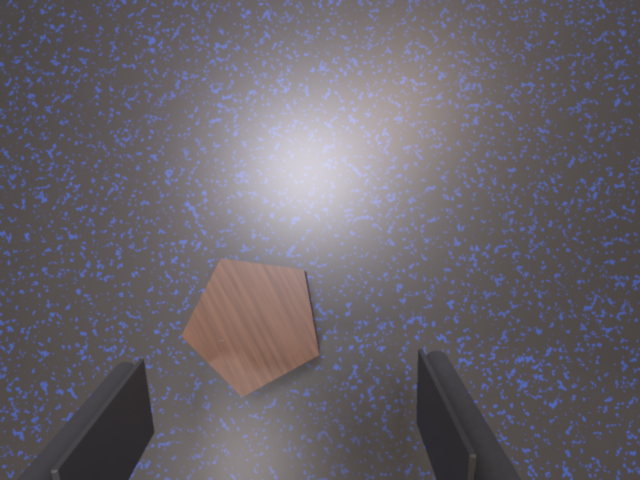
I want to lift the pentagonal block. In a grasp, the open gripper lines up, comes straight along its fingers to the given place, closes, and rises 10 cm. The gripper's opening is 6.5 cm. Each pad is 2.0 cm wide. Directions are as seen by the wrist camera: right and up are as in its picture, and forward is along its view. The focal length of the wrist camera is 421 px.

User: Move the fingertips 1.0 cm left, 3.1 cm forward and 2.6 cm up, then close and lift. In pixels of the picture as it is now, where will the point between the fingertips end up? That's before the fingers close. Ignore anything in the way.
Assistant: (259, 273)

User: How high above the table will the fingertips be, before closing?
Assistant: 2.0 cm

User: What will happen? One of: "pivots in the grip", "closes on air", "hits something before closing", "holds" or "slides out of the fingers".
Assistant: holds

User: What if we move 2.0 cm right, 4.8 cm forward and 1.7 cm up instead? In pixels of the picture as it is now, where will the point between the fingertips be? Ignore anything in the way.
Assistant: (351, 294)

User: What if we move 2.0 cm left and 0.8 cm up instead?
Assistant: (203, 359)
